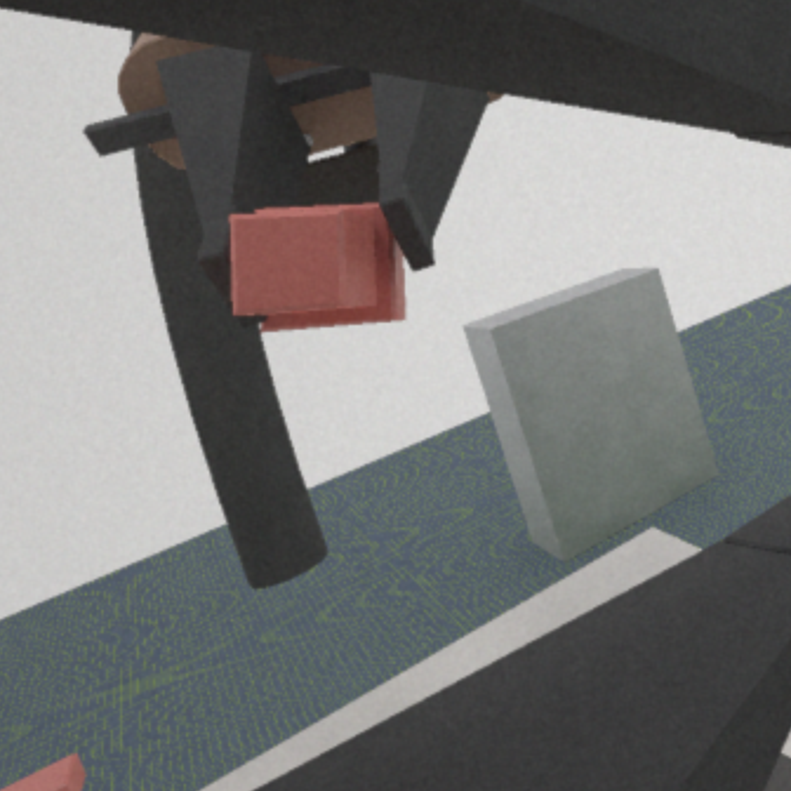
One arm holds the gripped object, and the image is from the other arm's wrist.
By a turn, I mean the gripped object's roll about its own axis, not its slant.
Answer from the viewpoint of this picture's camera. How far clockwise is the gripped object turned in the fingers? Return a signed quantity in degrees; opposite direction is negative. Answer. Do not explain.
+16

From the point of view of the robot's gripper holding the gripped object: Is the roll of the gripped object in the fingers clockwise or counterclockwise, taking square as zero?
Counterclockwise
